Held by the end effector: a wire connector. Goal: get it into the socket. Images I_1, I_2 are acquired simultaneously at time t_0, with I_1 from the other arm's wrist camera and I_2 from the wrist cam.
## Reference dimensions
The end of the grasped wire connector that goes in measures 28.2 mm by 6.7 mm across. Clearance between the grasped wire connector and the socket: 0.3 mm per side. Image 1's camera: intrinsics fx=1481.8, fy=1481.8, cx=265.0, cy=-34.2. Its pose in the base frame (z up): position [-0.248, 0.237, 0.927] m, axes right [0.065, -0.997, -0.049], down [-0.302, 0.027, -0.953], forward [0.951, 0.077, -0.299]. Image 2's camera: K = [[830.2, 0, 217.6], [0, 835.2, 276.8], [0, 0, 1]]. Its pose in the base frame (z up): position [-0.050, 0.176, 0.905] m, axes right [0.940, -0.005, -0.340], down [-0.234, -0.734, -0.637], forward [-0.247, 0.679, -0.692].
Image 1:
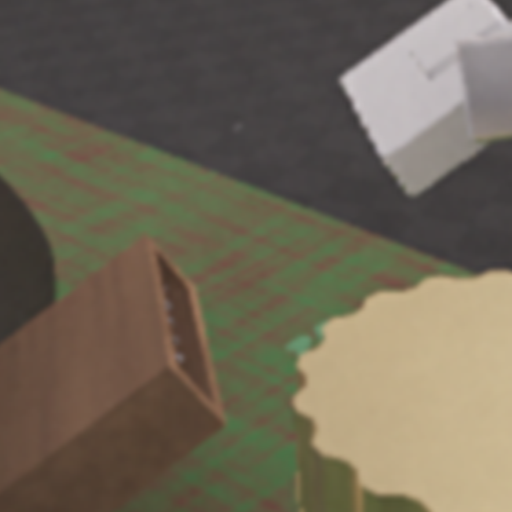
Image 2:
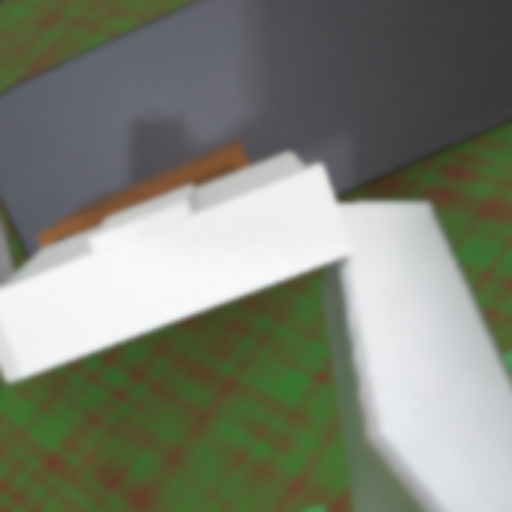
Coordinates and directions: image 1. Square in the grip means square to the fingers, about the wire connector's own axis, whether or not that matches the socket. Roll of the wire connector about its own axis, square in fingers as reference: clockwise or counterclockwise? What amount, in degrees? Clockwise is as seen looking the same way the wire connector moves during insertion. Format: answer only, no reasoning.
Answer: 20° counterclockwise
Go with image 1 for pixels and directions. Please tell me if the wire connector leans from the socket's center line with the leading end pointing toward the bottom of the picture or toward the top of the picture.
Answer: Up
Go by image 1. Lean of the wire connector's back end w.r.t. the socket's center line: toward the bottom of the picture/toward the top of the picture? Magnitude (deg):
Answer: 2° down
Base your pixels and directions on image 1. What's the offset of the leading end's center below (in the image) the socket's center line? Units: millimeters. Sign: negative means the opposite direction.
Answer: -4.4
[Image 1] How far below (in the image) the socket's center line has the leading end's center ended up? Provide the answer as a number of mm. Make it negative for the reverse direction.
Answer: -4.4
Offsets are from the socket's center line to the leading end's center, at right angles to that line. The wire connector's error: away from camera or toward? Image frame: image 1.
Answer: Away from the camera.
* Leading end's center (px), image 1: (373, 134)
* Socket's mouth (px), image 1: (183, 322)
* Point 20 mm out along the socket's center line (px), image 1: (310, 226)
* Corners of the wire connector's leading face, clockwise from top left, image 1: (339, 77), (366, 114), (412, 199), (381, 158)
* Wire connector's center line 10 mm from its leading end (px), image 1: (437, 89)
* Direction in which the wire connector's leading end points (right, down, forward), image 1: [-0.81, 0.59, 0.05]
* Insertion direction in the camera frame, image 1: [-0.79, 0.61, 0.05]
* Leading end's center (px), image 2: (176, 230)
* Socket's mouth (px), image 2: (152, 225)
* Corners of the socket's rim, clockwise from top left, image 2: (52, 242), (234, 161), (254, 209), (73, 288)
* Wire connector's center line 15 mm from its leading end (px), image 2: (166, 259)
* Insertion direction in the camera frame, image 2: [0.01, -0.20, 0.98]
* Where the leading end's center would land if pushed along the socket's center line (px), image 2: (190, 197)
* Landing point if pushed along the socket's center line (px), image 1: (170, 288)
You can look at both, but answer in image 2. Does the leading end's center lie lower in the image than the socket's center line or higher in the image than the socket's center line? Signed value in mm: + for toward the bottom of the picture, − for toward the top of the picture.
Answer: -4.0
